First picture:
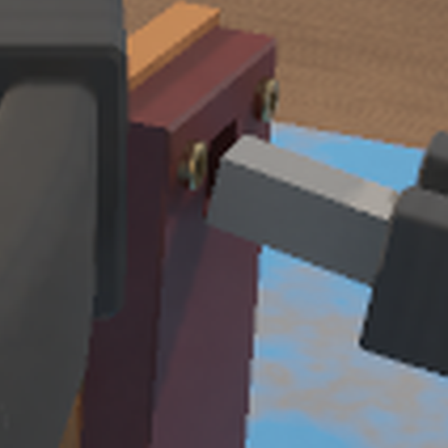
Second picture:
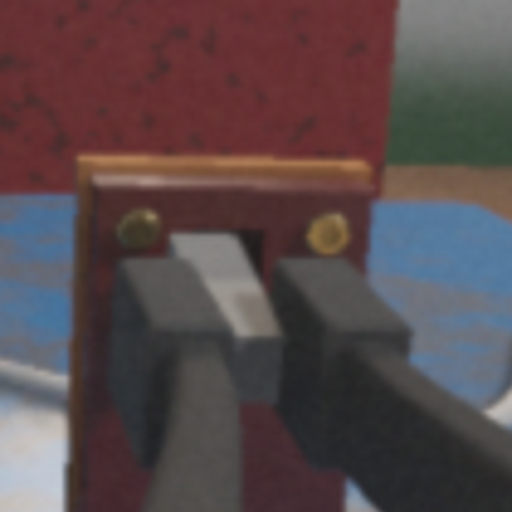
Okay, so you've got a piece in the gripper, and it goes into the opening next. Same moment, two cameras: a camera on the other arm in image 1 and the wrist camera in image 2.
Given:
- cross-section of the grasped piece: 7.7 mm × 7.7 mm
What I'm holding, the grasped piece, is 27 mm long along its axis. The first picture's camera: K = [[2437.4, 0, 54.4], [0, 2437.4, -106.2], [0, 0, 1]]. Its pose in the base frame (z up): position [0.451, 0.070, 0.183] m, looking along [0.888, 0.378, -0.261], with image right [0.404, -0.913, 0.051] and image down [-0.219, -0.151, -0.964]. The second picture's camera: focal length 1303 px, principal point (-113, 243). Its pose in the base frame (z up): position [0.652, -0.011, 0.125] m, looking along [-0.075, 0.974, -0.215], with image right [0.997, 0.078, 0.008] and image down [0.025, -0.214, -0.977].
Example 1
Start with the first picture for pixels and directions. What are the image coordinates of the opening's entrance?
(220, 168)
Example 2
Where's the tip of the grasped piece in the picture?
(225, 178)
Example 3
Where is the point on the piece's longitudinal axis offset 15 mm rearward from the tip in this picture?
(359, 229)
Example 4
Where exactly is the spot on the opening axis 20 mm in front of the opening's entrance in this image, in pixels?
(402, 206)
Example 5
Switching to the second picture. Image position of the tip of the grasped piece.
(199, 263)
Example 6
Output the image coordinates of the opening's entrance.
(226, 265)
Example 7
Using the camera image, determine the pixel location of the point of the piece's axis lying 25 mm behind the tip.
(238, 359)
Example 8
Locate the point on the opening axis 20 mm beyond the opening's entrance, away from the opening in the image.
(258, 307)
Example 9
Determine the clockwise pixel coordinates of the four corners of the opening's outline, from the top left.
(192, 229), (265, 231), (260, 300), (188, 298)
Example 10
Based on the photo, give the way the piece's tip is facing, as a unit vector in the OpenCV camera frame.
[0.06, -0.38, 0.92]
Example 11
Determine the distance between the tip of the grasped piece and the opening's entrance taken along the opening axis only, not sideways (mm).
2 mm
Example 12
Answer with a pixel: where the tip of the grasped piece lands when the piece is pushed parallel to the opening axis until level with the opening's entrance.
(197, 260)
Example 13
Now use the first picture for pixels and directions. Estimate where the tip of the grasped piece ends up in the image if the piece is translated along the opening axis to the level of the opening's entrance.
(209, 174)
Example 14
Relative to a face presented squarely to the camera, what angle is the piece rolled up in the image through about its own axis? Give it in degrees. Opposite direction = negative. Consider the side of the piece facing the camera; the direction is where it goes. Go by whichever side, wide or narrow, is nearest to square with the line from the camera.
-25
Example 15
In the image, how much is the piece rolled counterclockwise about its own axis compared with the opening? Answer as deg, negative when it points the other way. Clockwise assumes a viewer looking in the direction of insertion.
0
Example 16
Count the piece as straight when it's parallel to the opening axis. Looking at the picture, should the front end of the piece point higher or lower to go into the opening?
lower
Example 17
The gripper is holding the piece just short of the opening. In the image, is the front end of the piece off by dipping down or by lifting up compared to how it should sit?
up
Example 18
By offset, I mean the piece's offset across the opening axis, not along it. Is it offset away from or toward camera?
Toward
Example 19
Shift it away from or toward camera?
Away
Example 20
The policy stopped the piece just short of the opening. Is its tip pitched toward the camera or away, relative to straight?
Its tip is pitched toward the camera.
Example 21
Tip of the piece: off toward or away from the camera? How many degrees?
Toward, 5°
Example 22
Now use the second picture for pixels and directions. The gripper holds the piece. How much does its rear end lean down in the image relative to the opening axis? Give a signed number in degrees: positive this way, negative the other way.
10
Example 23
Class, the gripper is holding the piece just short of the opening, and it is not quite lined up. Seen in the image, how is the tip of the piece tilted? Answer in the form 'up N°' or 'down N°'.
up 10°
